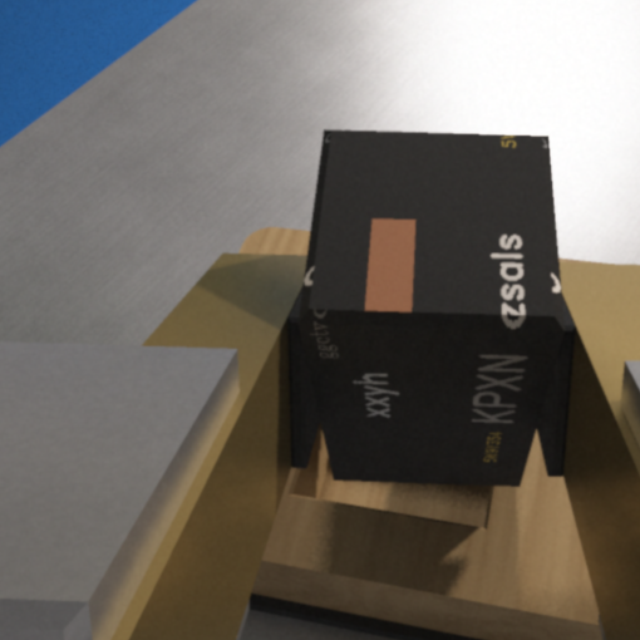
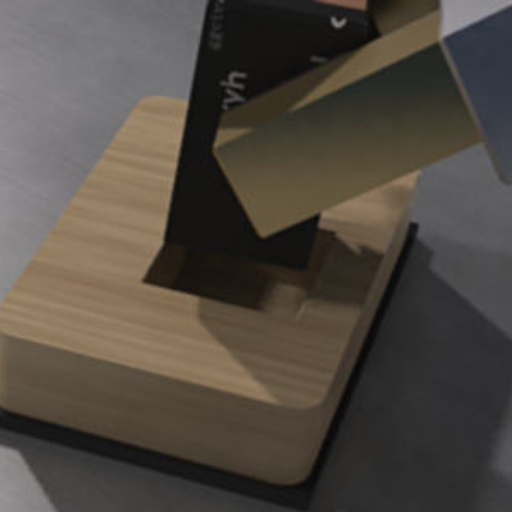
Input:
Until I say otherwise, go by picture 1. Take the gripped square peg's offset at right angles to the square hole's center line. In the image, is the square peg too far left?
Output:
No
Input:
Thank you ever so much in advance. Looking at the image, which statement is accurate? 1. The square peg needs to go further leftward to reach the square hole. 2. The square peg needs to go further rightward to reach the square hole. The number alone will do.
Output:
1
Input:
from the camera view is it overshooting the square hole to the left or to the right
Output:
to the right
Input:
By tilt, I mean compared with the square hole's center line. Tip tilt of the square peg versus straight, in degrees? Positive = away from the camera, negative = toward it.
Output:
+5°
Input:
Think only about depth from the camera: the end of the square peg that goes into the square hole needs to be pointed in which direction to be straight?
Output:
Toward the camera
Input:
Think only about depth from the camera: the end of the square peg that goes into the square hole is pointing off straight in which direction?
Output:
Away from the camera
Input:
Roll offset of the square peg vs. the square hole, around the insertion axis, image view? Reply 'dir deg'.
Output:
ccw 10
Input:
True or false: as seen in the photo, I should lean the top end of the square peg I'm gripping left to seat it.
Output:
True
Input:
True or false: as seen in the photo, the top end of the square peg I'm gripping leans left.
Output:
False
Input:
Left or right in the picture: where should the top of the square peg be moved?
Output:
Left
